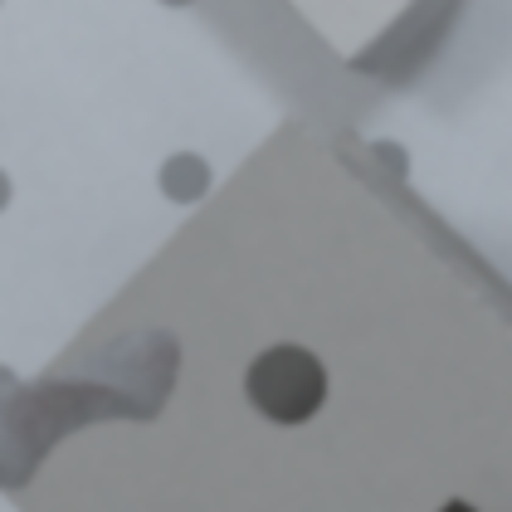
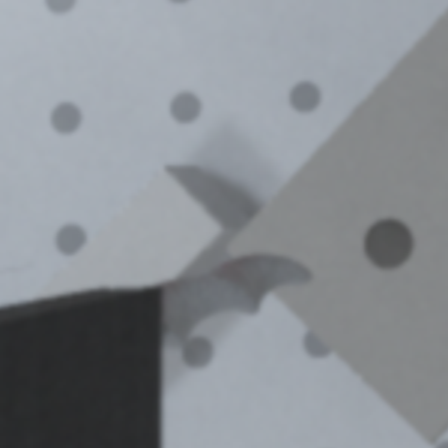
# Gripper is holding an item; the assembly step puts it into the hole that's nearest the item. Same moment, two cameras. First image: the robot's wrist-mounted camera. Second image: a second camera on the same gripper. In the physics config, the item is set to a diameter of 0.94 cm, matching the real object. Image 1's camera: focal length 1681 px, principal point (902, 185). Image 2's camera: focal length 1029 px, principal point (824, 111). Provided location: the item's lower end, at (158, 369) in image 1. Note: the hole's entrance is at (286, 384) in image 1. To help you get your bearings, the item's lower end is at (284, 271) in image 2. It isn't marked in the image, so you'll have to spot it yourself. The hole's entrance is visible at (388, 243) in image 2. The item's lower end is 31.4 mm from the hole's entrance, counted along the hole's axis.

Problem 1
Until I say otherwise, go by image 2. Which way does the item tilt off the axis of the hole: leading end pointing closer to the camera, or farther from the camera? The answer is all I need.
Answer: Farther
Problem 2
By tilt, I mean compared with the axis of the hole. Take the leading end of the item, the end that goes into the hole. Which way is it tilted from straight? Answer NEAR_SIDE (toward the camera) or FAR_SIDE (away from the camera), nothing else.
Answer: FAR_SIDE
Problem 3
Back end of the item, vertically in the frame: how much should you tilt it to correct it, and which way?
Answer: 4°, up
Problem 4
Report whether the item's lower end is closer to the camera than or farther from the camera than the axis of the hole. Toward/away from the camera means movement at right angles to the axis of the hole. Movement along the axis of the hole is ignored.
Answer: Farther
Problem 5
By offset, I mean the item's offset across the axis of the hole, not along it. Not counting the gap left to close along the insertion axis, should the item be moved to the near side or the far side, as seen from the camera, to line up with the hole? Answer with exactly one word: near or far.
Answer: near
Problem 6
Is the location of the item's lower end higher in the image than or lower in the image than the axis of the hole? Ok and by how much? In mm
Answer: Lower, 1.7 mm
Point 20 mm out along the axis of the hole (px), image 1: (222, 399)
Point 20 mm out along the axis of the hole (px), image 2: (340, 251)
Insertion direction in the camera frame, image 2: [0.01, 0.06, 1.00]
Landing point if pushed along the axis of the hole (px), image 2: (367, 256)
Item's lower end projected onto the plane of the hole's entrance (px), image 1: (267, 350)
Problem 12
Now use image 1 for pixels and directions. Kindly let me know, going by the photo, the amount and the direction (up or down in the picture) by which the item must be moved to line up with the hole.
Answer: Down, 4.6 mm
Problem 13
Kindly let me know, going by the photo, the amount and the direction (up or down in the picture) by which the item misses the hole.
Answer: Up, 4.6 mm
